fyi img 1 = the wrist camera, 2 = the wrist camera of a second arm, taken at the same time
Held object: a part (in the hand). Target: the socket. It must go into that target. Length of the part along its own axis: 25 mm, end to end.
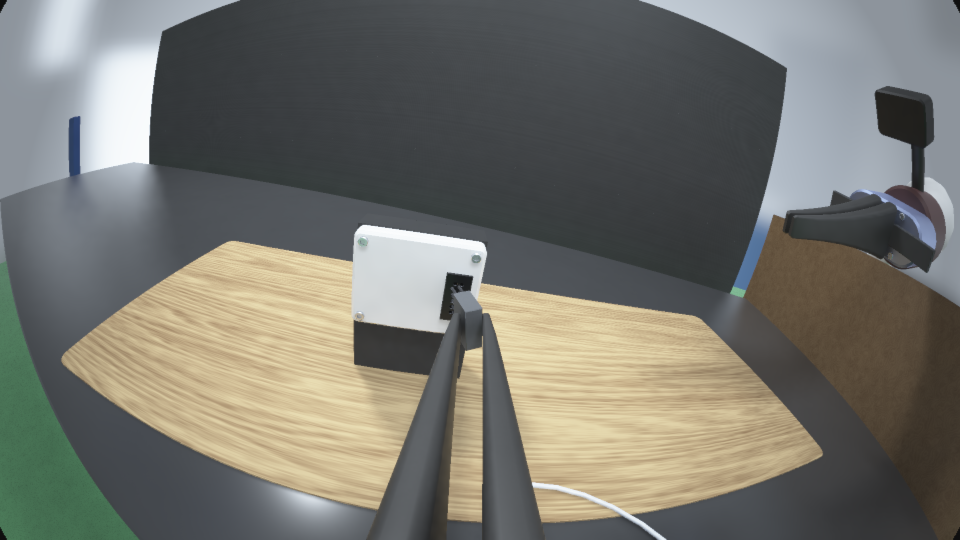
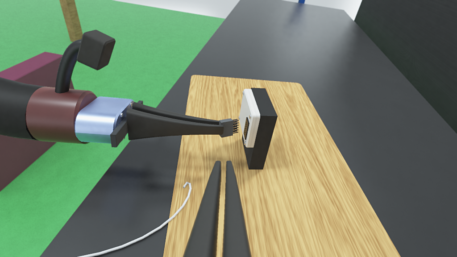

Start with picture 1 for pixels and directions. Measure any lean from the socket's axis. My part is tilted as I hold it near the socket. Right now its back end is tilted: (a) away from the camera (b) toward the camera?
a
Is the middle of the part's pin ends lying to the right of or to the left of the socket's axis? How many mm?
Left, 0.1 mm
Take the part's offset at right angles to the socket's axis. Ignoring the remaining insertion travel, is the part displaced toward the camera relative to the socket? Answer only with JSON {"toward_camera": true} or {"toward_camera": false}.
{"toward_camera": true}
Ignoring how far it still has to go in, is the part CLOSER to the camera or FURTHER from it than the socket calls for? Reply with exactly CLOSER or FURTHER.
CLOSER
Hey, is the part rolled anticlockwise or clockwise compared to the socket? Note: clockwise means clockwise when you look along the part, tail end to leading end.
Anticlockwise
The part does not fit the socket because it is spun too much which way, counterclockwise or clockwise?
counterclockwise
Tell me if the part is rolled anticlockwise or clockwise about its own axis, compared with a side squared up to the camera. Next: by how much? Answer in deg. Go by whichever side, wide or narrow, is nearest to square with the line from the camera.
Clockwise, 25°
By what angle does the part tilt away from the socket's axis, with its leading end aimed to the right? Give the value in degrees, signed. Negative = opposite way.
-17
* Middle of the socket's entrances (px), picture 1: (455, 299)
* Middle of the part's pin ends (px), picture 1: (456, 302)
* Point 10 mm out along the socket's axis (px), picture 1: (456, 308)
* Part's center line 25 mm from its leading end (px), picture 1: (473, 330)
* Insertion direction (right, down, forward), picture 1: [-0.08, -0.39, 0.92]
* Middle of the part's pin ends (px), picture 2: (237, 125)
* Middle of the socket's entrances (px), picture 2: (245, 128)
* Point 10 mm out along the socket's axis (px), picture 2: (238, 128)
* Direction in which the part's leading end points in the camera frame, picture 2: [0.91, -0.17, 0.38]
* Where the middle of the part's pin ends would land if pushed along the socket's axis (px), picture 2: (245, 125)
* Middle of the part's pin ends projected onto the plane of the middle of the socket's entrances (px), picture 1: (455, 292)
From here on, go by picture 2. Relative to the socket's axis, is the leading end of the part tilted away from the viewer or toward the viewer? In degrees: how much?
Away, 14°
